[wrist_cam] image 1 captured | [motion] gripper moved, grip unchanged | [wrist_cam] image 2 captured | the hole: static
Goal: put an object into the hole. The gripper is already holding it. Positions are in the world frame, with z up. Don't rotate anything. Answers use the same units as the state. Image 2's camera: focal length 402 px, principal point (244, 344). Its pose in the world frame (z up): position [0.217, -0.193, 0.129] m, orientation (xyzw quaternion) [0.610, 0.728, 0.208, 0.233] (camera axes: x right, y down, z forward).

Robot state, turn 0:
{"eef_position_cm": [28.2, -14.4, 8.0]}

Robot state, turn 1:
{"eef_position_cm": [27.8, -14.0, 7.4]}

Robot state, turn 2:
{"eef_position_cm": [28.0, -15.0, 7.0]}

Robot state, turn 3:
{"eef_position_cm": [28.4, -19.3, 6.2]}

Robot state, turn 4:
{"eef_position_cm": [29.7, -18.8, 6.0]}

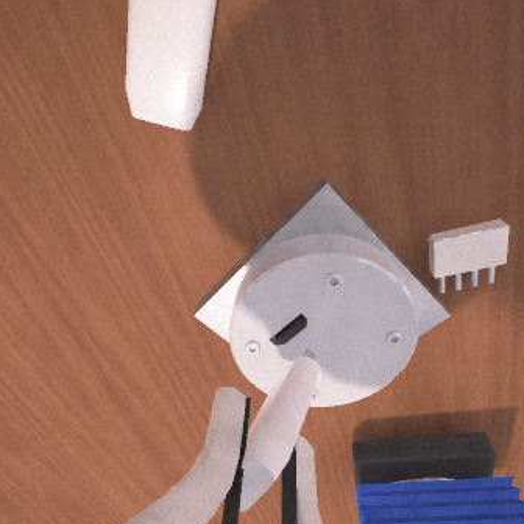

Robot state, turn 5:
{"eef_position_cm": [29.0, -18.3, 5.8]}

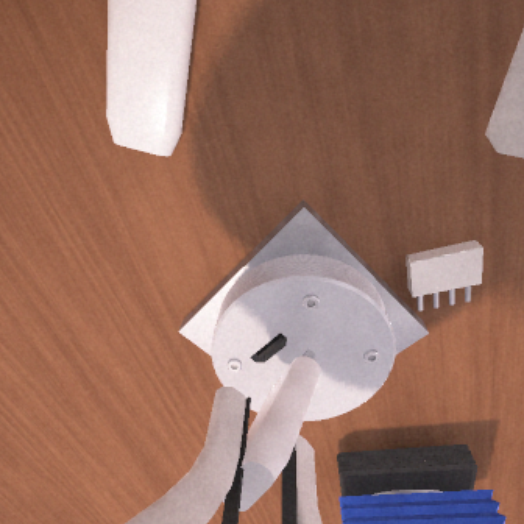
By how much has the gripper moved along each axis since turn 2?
[1.0, -3.3, -1.2]
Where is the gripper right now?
[29.0, -18.3, 5.8]
